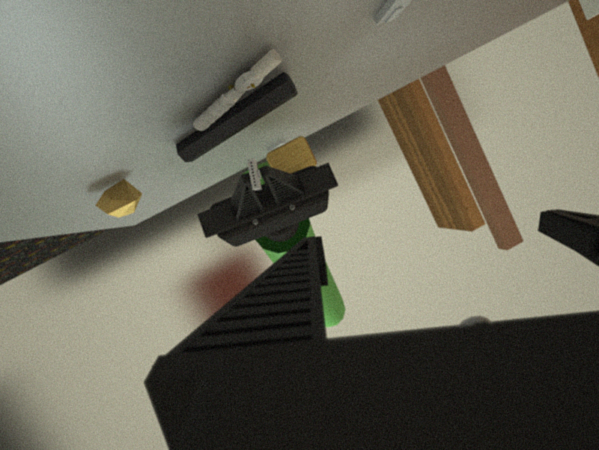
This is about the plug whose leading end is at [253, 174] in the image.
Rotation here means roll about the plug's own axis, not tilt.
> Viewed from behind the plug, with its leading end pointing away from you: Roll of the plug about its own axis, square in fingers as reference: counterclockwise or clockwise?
counterclockwise
